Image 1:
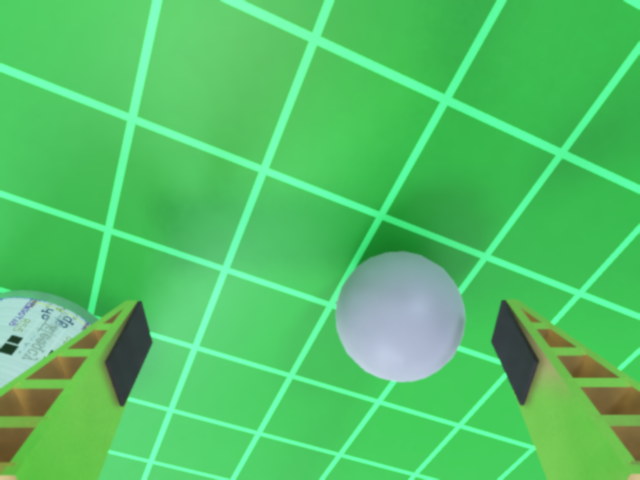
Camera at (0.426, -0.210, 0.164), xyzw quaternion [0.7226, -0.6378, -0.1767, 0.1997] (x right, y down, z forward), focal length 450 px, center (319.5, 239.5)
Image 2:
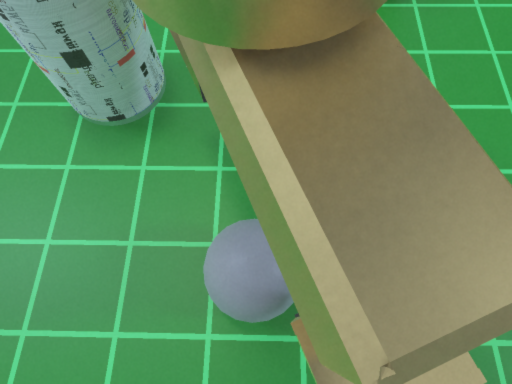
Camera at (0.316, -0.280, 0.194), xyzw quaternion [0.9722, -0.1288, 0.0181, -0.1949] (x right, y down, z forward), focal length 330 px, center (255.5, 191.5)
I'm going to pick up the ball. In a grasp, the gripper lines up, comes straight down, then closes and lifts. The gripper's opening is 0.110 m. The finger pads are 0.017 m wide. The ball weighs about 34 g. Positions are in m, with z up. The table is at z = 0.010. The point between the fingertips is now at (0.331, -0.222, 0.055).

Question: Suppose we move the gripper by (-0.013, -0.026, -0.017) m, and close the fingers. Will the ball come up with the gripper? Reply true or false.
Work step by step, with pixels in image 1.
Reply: Open fingertips: (237, 324) and (538, 323)
Their height above the table: 0.028 m
Way in: clear.
The fingers overlap it by 0.019 m from their tips.
Width at the pads: 0.046 m
Once gripped, the pads press on it about 10° from head-on.
Weight: about 34 g
Center of mass: (398, 315), 0.001 m horizontally from the middle of where it's gripped
The pads can hold that.
Answer: true
